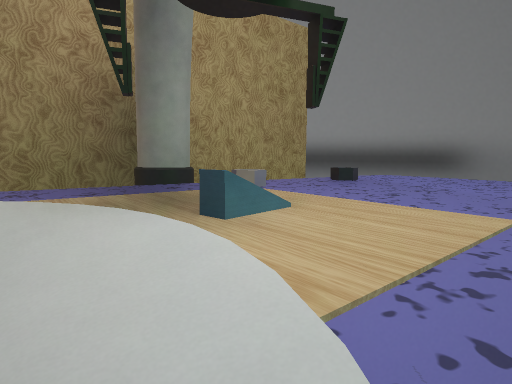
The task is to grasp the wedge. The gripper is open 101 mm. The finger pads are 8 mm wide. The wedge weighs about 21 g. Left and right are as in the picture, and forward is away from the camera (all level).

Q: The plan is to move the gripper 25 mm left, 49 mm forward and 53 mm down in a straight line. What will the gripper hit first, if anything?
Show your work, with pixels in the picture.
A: Path of the gripper's tip: [229, 101] to [200, 186]
Height above the table: 66 mm to 13 mm
Nothing is in the way.
Answer: Nothing
